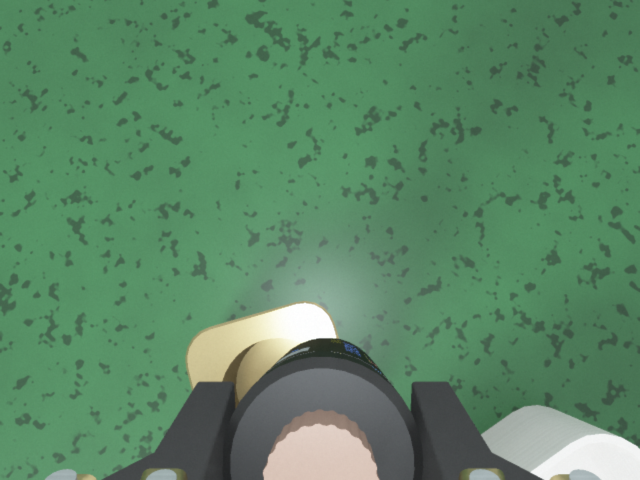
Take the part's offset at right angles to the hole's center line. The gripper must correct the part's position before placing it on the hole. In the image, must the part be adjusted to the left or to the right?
To the left
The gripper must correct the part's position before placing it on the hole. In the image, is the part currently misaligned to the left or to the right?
To the right
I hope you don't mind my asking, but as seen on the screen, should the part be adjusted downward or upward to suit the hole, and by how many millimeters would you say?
Downward, 2.1 mm
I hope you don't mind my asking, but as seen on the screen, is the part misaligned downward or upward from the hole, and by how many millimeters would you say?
Upward, 2.1 mm
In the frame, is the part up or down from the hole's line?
It's up from the line in the frame.
